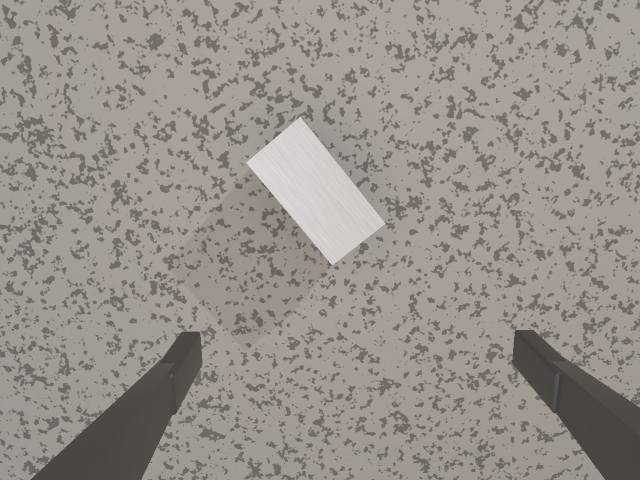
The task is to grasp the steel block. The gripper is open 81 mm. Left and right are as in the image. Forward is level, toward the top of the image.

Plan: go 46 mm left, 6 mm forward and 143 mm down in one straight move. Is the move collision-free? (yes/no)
no
